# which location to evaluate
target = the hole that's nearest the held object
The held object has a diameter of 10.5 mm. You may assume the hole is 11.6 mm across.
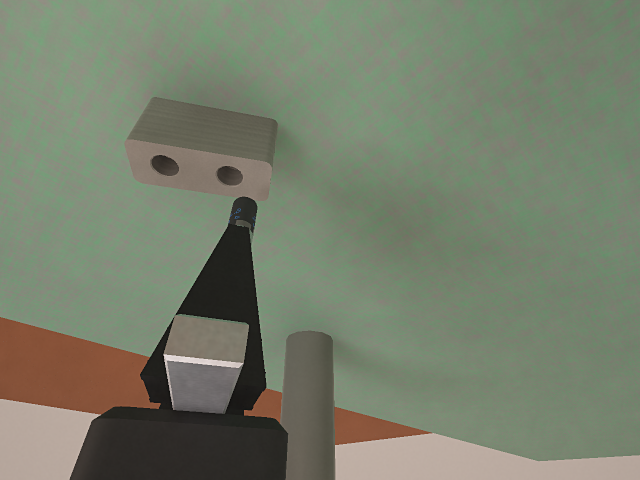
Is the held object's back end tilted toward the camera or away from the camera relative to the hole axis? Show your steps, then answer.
If it were straight, the held object would be seen about 47° from end-on
It's seen about 37° from end-on
Its back end leans 47 - 37 = 10° toward the camera, so its tip points away from the camera
So: Toward

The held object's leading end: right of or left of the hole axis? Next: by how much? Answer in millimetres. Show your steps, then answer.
Tip at [245, 206], hole at [229, 176]
Gap along the axis ≈ 15.8 mm
Pushed straight in, it lands at [250, 181]
Its miss has a component of 21.0 px right
Scale that way ≈ 2.25 px/mm
Offset = 21.0 / 2.25 = 9.3 mm
So: 9.3 mm right

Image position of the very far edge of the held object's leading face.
[243, 215]

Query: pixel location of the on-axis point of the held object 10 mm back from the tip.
[242, 220]

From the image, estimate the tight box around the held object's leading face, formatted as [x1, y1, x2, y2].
[233, 196, 257, 215]

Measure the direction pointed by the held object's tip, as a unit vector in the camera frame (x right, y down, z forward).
[-0.03, -0.67, 0.74]

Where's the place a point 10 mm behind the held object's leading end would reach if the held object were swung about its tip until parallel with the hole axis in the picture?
[241, 223]
